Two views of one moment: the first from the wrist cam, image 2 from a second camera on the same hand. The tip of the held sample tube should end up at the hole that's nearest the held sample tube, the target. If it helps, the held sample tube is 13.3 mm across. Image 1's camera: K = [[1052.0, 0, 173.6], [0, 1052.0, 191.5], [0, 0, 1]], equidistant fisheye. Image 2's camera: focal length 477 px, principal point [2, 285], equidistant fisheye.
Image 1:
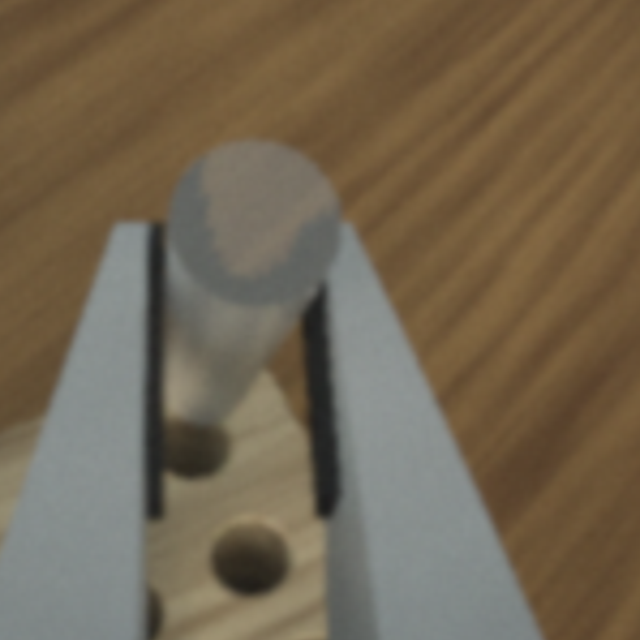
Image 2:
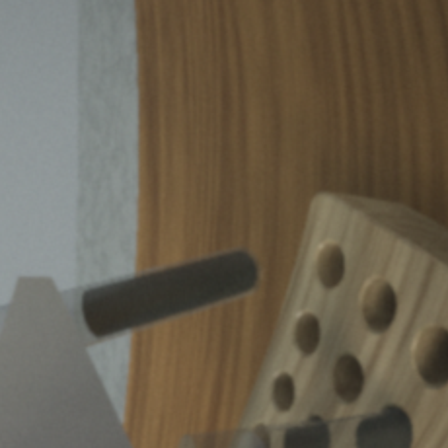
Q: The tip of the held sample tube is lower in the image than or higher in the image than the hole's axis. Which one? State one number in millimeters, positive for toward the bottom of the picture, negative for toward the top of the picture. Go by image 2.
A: 2.1

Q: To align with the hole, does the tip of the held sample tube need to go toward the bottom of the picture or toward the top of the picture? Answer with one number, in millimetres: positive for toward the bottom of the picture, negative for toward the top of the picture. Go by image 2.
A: -2.1

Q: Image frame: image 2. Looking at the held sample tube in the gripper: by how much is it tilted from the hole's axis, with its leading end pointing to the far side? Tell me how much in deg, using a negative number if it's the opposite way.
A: 13

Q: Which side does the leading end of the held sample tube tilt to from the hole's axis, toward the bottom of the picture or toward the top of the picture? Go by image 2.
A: Up

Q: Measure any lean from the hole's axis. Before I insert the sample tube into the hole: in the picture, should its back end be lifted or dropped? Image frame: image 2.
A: Lifted

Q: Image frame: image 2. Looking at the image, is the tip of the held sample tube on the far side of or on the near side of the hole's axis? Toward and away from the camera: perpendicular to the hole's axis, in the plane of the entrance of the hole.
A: Near side

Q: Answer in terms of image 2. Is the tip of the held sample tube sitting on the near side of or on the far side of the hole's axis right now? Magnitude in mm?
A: Near side, 4.5 mm
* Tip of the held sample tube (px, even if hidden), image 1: [205, 383]
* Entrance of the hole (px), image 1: [191, 443]
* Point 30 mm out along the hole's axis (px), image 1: [191, 371]
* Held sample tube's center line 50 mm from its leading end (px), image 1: [225, 319]
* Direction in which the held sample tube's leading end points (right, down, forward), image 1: [-0.02, 0.32, 0.95]
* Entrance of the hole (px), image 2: [328, 265]
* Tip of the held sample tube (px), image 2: [246, 269]
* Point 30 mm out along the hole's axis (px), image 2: [252, 262]
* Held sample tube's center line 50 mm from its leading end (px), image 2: [87, 315]
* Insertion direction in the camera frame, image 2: [1.00, 0.01, 0.04]
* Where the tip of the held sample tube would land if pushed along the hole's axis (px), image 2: [337, 272]
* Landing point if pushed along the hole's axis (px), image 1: [203, 465]

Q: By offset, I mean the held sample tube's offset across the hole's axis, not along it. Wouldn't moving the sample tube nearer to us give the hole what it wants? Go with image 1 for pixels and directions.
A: No
